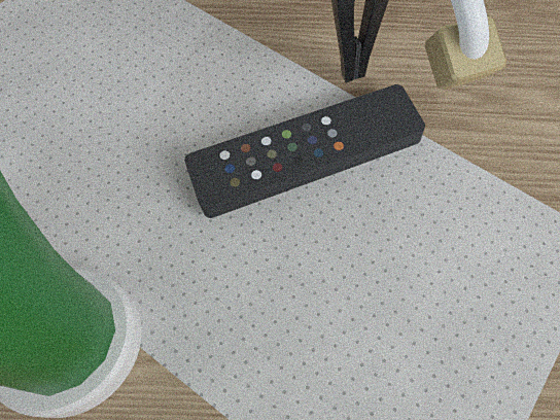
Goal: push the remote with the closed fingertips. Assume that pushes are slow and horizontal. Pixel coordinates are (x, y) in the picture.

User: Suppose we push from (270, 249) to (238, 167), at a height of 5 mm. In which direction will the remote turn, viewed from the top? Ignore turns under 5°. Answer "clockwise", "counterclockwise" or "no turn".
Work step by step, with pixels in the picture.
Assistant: In the picture, it goes mostly up.
The center of mass is at (307, 148).
The push's line passes left of the center of mass.
Pushing up, left of the center of mass, turns it clockwise.
Answer: clockwise
